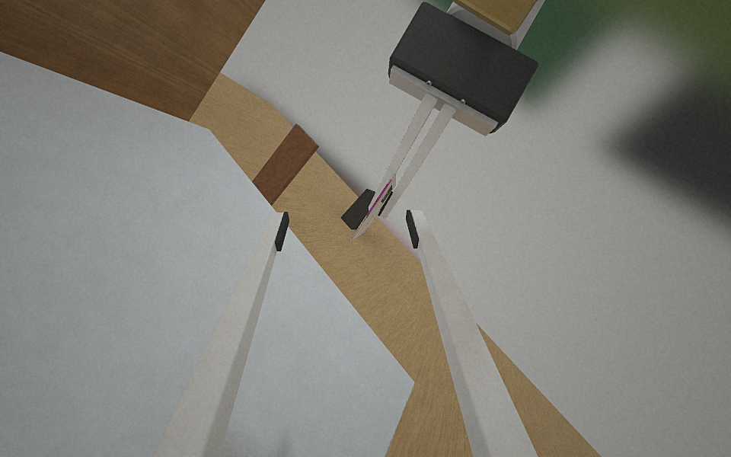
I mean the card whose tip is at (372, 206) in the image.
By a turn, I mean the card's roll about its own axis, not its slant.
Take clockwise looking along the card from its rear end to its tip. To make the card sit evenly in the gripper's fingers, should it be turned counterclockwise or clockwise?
clockwise
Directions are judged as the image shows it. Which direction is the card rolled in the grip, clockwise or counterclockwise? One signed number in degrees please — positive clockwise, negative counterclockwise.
+4
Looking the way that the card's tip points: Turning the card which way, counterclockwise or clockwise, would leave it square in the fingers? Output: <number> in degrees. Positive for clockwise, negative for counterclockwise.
+4
